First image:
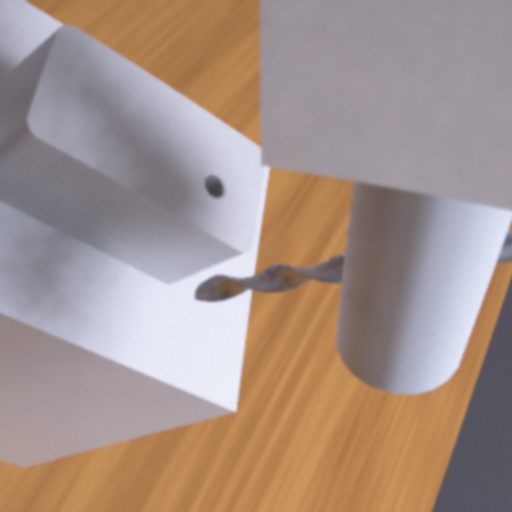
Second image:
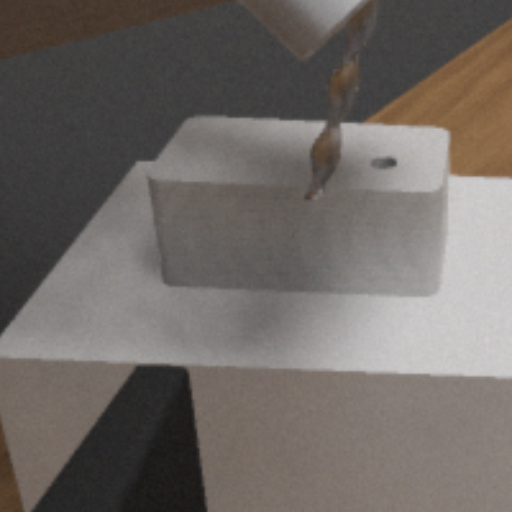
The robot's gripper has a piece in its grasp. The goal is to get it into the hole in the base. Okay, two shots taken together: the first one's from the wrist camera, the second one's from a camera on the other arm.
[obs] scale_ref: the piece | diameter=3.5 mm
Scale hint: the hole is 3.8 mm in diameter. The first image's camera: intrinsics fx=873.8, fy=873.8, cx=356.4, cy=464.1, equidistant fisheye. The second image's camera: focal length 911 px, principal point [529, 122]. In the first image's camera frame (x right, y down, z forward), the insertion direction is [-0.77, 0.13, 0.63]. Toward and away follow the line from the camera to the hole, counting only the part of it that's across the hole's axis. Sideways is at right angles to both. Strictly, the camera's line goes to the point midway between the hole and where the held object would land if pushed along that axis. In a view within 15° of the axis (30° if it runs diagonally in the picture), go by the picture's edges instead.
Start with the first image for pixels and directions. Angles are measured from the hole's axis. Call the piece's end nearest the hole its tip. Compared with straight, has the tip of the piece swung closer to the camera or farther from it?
closer

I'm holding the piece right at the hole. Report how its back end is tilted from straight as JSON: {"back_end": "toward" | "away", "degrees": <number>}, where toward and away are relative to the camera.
{"back_end": "away", "degrees": 10}

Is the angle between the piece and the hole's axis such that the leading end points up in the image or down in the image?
Up

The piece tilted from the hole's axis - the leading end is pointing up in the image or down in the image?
Up

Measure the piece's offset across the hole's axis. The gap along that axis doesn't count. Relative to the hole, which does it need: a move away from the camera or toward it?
away

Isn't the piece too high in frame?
No

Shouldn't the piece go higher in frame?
Yes

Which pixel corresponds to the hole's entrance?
[215, 185]

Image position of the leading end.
[200, 291]

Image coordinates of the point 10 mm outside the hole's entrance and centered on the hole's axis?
[262, 162]

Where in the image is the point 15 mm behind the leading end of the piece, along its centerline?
[302, 274]

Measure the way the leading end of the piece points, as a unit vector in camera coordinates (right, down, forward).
[-0.90, 0.04, 0.43]

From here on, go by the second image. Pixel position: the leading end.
[314, 194]

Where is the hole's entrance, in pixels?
[383, 161]

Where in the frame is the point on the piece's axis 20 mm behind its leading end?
[352, 48]

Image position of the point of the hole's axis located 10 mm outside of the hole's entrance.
[382, 99]

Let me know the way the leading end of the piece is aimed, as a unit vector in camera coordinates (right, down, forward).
[-0.31, 0.84, 0.44]

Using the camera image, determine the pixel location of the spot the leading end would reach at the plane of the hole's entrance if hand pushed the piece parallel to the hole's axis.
[317, 246]

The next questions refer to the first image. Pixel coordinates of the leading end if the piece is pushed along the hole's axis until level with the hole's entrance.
[163, 306]
